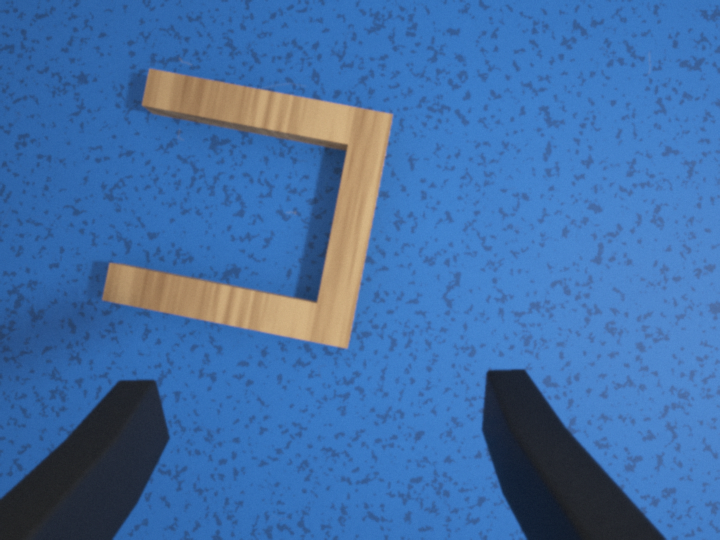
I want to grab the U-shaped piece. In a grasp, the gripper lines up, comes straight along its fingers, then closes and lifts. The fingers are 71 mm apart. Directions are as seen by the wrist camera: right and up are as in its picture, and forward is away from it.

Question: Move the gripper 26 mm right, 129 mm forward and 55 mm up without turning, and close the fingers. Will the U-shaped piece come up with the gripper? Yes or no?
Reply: Yes

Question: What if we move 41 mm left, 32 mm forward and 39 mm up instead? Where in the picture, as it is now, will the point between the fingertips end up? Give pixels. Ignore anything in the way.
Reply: (186, 240)

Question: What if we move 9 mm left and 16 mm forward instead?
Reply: (293, 389)
